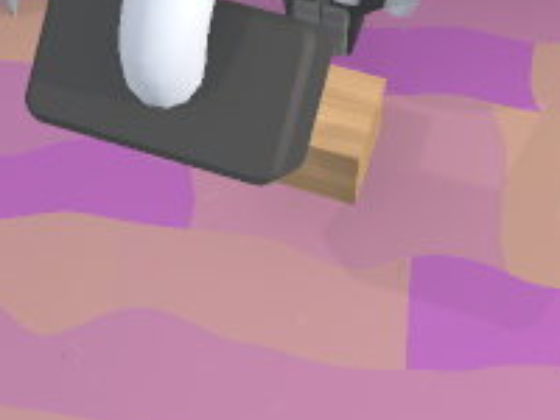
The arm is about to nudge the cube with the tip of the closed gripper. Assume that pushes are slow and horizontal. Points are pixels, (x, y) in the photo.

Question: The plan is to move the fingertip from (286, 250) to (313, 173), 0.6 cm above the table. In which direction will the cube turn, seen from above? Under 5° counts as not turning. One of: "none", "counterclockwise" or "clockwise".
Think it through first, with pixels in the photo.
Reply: In the photo, it goes mostly up.
The center of mass is at (324, 130). Projected to the push's height, it's at (324, 144).
The push's line passes through the center of mass.
Pushing up, through the center of mass, slides it with almost no turn.
Answer: none
